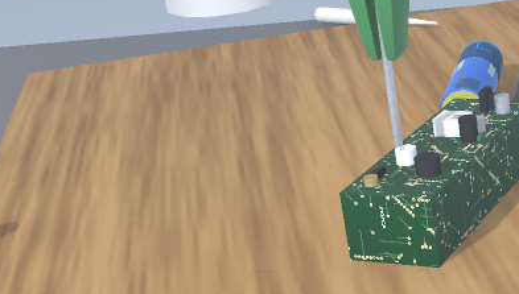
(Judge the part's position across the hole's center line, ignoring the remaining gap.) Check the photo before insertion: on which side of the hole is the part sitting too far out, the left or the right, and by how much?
The left, 1.9 mm
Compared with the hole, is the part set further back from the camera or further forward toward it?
Further back
